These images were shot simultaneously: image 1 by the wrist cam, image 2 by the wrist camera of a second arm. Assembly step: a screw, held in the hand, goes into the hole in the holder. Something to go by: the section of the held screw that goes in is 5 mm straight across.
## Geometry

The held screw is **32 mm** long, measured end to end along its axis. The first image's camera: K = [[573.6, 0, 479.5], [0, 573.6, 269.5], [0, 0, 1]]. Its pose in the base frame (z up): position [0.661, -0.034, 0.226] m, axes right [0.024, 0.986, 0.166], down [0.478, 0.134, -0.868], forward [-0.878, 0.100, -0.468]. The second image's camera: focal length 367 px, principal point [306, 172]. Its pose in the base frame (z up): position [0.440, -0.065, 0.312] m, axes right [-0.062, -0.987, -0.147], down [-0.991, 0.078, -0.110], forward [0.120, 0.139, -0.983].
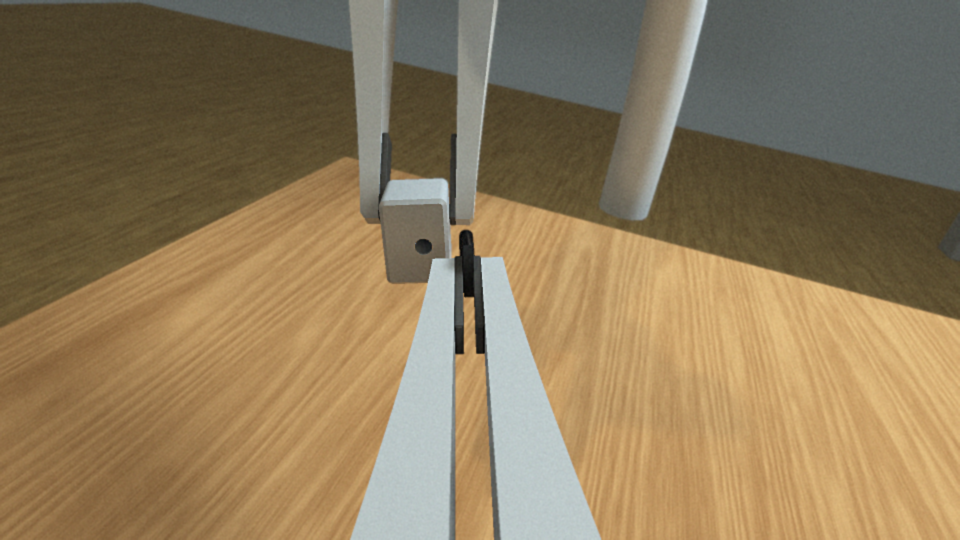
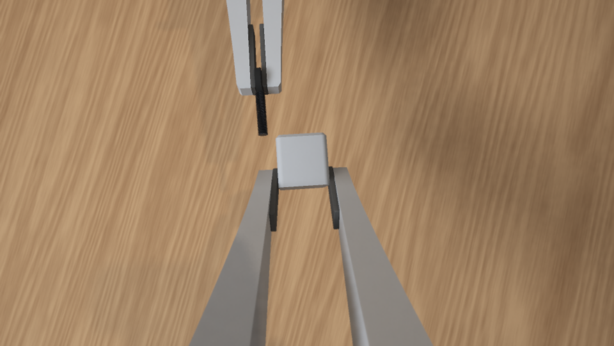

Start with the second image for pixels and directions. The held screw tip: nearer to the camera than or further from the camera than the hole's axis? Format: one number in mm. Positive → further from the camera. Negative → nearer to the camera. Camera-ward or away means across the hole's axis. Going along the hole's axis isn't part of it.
-4.6
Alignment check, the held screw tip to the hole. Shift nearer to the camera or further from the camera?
further
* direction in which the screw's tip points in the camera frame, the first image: [-0.04, -0.47, 0.88]
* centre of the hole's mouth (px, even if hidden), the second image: [294, 140]
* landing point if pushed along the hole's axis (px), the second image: [263, 140]
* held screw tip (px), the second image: [263, 135]
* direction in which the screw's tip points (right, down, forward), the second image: [0.08, 0.99, -0.11]
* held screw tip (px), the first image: [466, 235]
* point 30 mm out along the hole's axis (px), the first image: [417, 287]
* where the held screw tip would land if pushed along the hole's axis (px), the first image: [465, 232]
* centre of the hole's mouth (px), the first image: [423, 246]
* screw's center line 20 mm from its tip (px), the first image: [467, 261]
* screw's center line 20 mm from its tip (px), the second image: [260, 94]
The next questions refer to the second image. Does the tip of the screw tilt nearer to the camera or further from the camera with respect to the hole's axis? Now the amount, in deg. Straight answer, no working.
1° nearer
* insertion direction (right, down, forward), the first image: [-0.03, -0.45, 0.89]
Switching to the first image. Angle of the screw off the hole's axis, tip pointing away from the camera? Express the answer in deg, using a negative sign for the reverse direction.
-1
